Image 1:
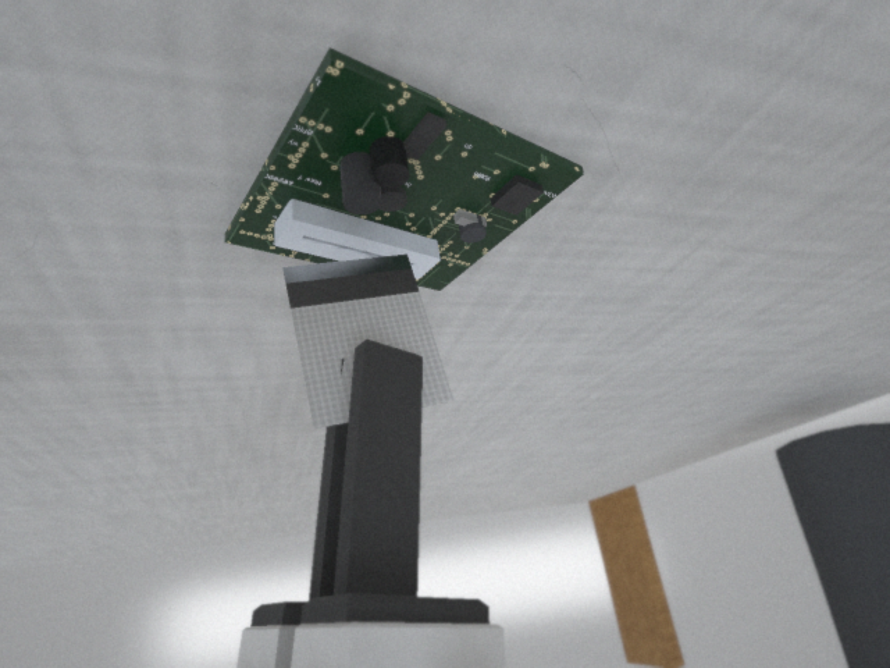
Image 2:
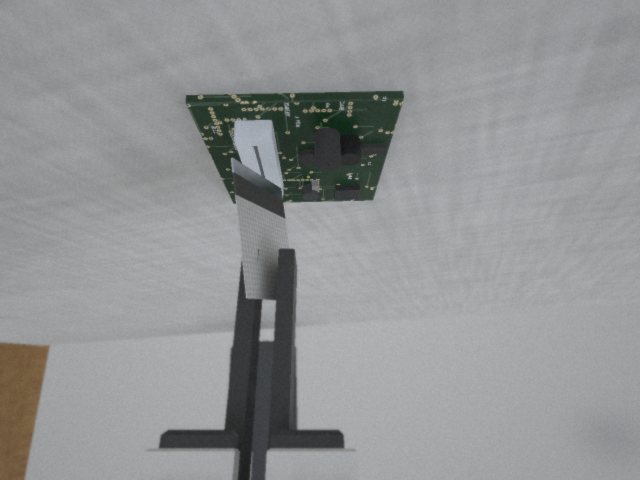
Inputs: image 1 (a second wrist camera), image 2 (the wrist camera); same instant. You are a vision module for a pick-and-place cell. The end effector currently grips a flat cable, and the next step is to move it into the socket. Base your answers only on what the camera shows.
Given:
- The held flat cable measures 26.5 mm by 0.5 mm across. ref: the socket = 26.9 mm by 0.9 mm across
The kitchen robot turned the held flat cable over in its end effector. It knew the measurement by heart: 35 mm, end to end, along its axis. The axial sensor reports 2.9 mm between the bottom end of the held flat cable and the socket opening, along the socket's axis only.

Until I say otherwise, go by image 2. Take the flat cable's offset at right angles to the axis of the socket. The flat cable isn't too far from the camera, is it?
No, it isn't.
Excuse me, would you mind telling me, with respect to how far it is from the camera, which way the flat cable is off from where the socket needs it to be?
Too near the camera
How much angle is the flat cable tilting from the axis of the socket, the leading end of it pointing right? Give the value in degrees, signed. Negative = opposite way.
-8
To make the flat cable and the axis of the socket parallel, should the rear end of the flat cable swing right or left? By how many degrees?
Left, 8 deg
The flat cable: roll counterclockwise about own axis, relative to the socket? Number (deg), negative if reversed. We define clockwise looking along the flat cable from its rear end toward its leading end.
23
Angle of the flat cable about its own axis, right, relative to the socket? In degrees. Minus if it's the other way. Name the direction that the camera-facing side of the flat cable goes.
-23
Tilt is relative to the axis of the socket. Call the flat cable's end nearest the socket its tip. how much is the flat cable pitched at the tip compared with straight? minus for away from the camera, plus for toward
+4°
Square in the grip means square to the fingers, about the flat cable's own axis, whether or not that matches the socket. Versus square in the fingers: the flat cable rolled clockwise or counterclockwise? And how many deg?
Counterclockwise, 22 deg
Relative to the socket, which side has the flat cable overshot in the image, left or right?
Left
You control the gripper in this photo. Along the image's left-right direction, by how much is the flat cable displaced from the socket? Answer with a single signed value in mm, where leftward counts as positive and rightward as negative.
+0.9 mm
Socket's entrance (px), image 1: [362, 252]
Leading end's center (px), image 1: [347, 261]
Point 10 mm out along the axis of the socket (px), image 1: [366, 292]
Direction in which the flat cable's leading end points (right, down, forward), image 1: [-0.28, -0.85, 0.44]
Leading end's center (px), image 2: [258, 174]
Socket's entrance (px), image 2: [261, 172]
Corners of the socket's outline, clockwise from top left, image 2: [253, 147], [257, 147], [268, 192], [265, 192]
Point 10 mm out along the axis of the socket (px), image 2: [261, 203]
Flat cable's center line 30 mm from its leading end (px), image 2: [271, 279]
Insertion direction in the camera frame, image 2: [-0.03, -0.94, 0.33]
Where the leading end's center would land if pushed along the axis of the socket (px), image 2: [258, 165]
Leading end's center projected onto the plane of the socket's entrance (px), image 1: [346, 249]
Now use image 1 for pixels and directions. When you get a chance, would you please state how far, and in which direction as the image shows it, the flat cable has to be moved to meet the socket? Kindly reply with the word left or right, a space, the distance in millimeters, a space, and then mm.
right 3.4 mm
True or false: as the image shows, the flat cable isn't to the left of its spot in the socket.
False
